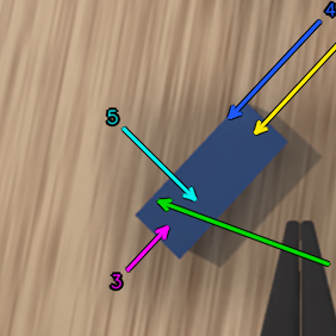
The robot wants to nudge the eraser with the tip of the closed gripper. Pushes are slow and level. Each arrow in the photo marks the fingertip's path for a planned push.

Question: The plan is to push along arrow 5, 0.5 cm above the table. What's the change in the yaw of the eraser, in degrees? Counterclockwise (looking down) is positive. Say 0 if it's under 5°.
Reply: 36
